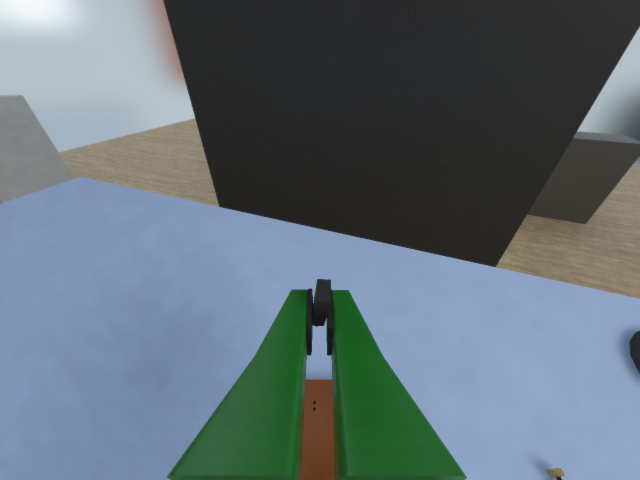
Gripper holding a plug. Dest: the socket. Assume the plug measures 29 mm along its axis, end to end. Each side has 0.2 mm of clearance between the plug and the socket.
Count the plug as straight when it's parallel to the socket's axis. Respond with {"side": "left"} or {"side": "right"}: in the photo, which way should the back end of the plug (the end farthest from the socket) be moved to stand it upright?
{"side": "left"}

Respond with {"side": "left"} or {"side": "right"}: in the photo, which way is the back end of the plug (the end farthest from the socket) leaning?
{"side": "right"}

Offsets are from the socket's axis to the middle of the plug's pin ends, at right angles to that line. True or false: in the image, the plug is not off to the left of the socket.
True

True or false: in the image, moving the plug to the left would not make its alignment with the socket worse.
True

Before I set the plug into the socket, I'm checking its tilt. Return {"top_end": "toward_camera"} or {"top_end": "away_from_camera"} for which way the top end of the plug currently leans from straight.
{"top_end": "toward_camera"}

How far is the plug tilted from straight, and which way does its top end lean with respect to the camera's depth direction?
15.9 degrees, top end toward the camera

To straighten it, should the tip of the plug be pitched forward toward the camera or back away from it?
The tip should be pitched forward toward the camera.
